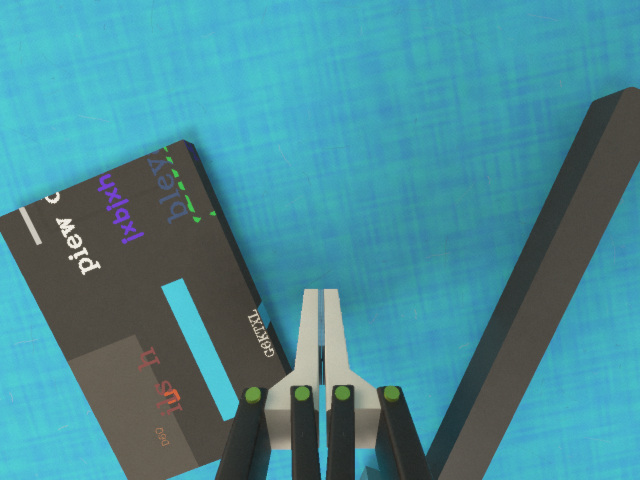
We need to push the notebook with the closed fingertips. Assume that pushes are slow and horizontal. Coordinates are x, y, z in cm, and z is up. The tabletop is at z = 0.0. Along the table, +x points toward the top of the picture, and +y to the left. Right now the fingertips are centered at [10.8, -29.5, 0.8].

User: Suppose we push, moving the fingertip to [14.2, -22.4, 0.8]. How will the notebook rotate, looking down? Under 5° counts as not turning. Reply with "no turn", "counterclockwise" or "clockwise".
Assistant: counterclockwise

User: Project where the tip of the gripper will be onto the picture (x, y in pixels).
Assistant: [164, 235]

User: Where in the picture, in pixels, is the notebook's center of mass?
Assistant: [163, 321]
